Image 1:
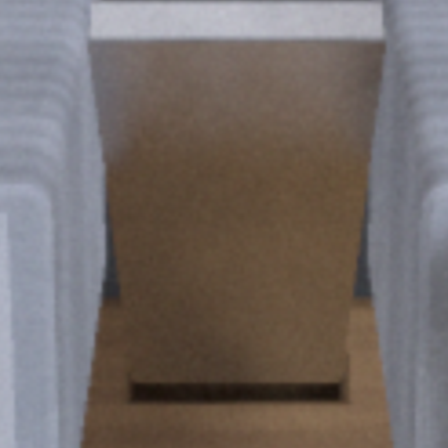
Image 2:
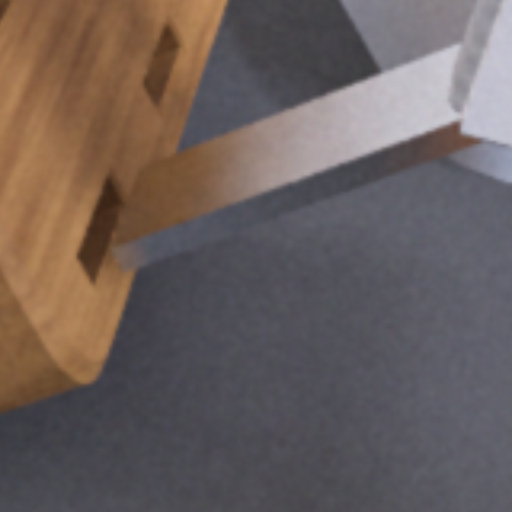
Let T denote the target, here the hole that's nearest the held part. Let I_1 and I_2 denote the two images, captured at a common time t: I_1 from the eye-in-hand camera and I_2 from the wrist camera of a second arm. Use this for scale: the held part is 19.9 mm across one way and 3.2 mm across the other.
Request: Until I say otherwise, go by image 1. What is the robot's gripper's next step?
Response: It's lined up and straight, so slide it straight in.
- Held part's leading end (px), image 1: (236, 367)
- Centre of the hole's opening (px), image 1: (236, 378)
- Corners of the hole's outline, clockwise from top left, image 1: (130, 357), (343, 357), (344, 399), (129, 399)
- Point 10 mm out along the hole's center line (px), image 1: (236, 343)
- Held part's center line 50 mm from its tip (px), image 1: (236, 145)
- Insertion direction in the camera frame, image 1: [0.00, 0.54, 0.84]
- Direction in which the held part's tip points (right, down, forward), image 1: [0.00, 0.54, 0.84]
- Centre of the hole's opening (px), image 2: (104, 229)
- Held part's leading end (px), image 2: (130, 219)
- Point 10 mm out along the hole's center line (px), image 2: (183, 199)
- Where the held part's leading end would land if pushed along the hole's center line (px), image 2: (104, 229)
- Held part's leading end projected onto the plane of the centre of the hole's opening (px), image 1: (236, 378)
